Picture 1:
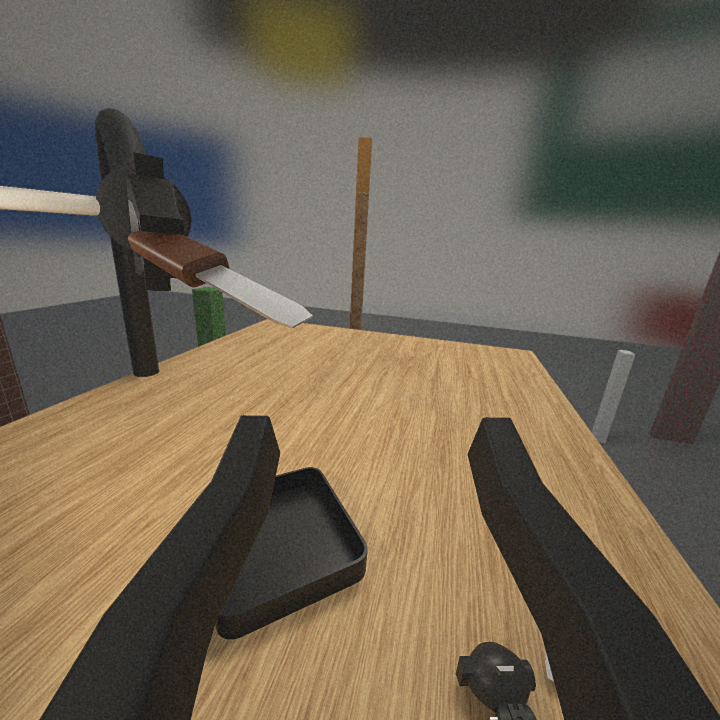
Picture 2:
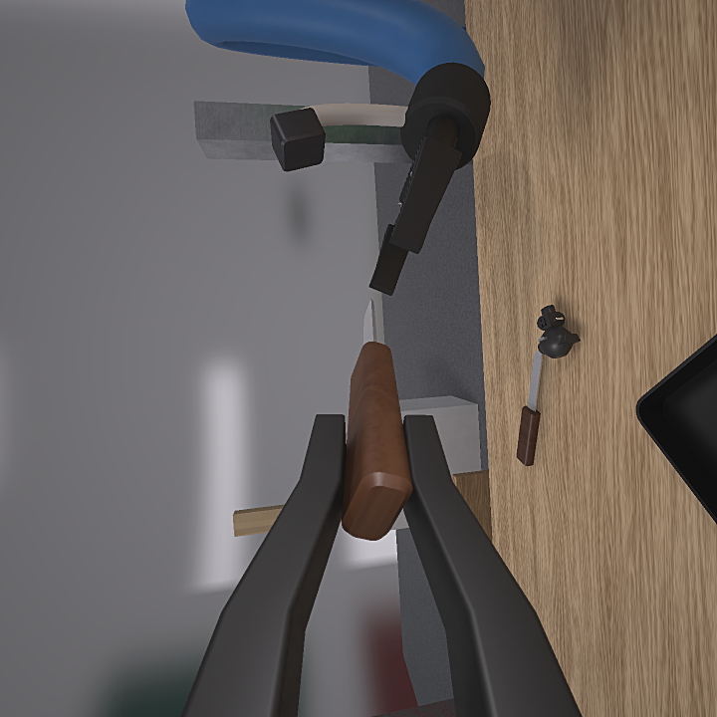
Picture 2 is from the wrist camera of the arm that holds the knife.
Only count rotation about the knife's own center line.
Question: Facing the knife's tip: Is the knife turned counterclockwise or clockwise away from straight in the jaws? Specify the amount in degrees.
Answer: 18° counterclockwise
